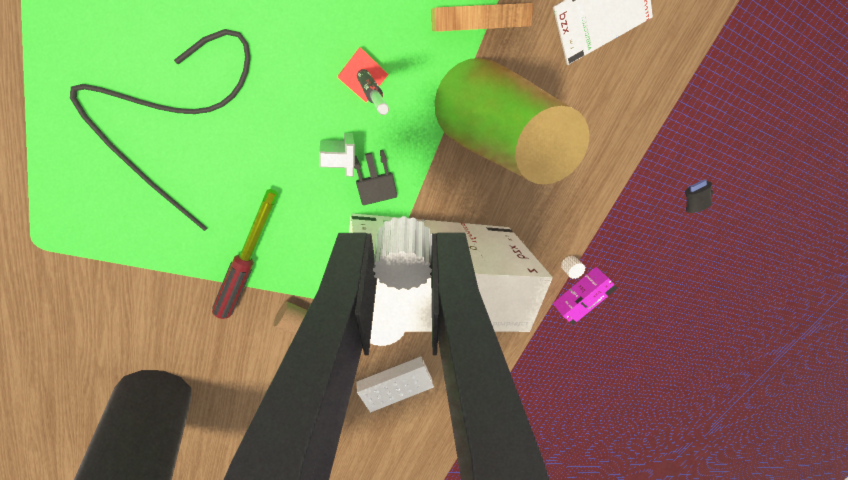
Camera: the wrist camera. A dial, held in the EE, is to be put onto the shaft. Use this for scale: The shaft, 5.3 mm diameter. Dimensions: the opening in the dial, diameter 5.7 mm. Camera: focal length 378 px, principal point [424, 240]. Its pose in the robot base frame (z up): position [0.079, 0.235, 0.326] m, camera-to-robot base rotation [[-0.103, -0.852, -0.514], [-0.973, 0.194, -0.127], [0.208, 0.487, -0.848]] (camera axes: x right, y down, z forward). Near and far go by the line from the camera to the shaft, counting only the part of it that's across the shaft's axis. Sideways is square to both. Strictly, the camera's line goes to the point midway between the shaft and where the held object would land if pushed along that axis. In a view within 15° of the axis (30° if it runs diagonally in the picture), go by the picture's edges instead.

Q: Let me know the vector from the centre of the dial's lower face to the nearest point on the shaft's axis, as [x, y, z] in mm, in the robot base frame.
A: [33.4, -4.9, 0.0]
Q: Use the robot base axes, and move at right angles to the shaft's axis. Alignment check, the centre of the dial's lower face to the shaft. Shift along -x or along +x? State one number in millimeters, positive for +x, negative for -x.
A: 33
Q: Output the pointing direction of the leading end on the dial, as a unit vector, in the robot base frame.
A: [0.24, -0.23, -0.94]
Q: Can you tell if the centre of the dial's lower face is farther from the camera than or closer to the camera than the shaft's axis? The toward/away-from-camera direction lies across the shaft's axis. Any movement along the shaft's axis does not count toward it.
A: farther
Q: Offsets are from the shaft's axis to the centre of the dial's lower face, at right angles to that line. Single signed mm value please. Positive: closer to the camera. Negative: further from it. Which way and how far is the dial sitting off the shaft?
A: -31
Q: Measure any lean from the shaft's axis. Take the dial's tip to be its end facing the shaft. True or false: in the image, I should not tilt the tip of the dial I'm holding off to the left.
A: False
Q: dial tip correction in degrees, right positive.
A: -16
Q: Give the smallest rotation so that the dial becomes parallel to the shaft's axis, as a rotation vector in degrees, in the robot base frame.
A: [13, 14, 0]
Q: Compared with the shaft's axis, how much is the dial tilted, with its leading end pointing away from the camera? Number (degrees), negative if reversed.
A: -11
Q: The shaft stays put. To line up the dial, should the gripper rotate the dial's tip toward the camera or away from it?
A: Rotate the tip 11° away from the camera.
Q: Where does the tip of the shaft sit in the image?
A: [383, 109]
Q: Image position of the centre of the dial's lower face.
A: [404, 236]
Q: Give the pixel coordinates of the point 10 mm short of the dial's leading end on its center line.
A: [403, 256]
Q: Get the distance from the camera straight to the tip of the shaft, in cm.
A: 18.8 cm
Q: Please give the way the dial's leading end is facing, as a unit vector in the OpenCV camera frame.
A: [0.00, -0.71, 0.71]
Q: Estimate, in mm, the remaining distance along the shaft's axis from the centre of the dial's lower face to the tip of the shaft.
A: Unclear from nearly end-on: about 47 to 66 mm. A look from the side would help.
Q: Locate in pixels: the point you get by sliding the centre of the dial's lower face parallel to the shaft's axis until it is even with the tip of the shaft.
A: [384, 177]
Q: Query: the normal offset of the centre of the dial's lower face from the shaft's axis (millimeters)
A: 34
